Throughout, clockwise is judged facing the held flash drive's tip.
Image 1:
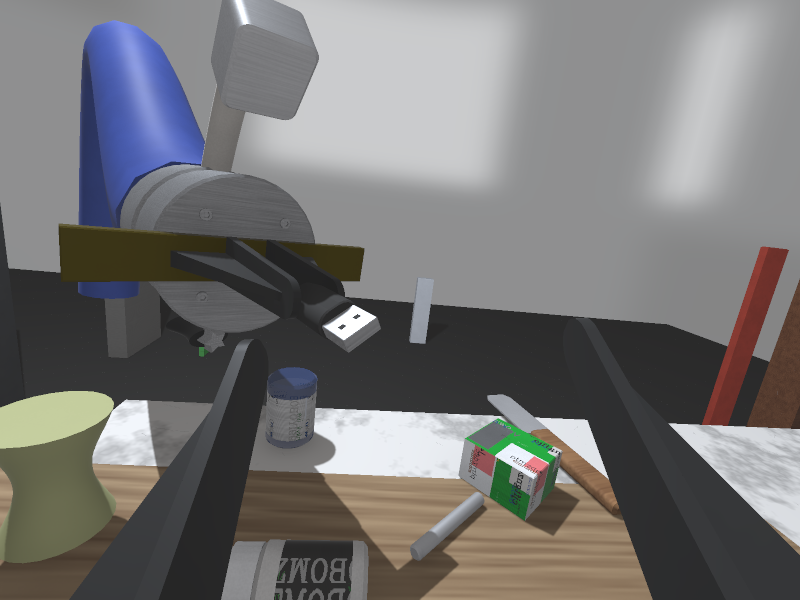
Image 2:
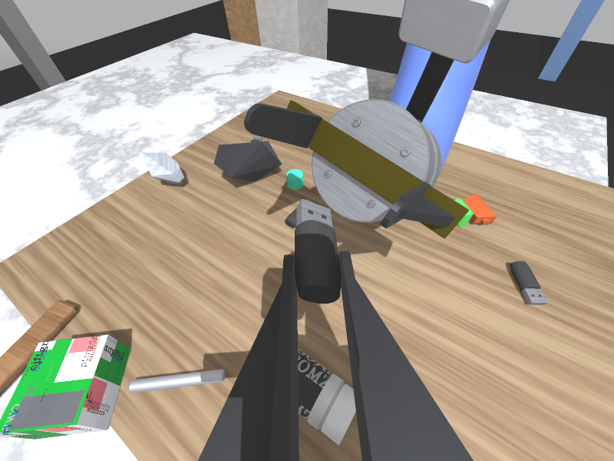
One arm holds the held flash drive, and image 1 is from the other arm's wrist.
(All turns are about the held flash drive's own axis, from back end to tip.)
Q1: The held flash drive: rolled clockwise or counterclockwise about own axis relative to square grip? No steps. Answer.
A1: counterclockwise
